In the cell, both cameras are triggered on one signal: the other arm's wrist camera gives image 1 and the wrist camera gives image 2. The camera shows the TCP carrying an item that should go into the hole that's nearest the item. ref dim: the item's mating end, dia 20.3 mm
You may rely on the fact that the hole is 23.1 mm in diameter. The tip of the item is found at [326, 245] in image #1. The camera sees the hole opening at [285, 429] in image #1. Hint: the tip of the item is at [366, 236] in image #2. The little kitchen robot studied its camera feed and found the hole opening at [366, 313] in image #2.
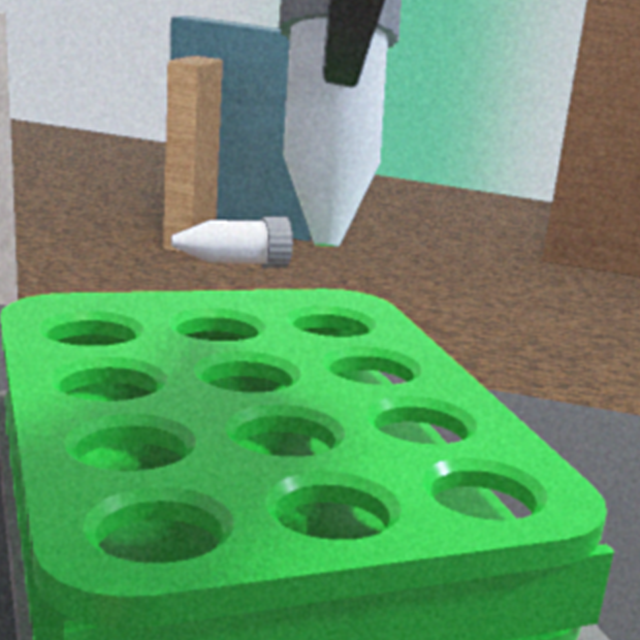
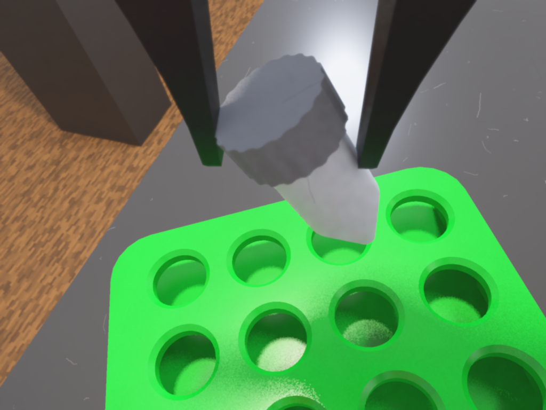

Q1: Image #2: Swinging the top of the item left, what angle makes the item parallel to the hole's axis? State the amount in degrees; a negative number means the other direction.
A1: -21.6

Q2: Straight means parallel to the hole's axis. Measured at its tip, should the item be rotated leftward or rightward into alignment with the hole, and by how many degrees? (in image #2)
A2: Leftward, 21.6°

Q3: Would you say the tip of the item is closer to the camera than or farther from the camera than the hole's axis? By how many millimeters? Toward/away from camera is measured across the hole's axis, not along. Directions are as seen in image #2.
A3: Farther, 6 mm

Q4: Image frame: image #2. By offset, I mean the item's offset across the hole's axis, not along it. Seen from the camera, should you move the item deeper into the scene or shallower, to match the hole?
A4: Shallower

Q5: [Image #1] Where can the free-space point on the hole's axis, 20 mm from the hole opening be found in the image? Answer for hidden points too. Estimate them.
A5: [291, 347]

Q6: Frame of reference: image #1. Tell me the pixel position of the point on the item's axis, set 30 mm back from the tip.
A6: [335, 103]

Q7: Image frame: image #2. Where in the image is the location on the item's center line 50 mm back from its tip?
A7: [279, 120]

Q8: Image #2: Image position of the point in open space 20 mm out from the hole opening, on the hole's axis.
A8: [367, 290]

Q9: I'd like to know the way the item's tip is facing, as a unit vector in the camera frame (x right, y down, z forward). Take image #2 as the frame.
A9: [0.51, 0.53, 0.68]

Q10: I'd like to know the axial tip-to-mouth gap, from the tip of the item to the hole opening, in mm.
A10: 44 mm

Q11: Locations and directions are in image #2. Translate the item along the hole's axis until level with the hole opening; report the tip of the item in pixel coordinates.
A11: [364, 298]

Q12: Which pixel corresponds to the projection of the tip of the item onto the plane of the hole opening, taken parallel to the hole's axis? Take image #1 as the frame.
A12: [311, 429]
